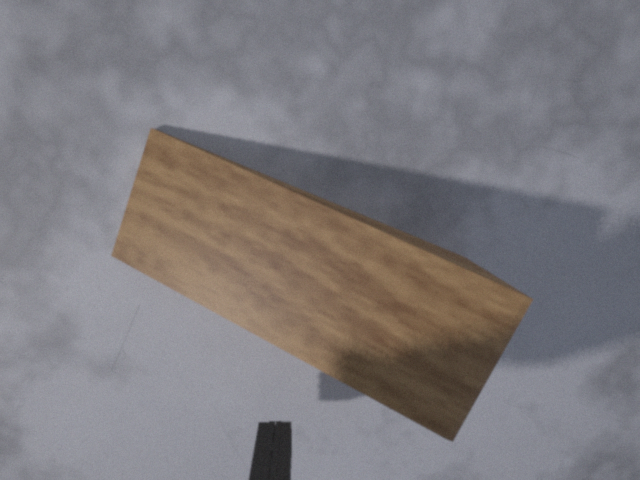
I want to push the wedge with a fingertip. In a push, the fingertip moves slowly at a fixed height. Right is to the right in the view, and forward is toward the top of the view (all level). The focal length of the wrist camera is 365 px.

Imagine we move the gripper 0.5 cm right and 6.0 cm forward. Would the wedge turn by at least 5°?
Yes
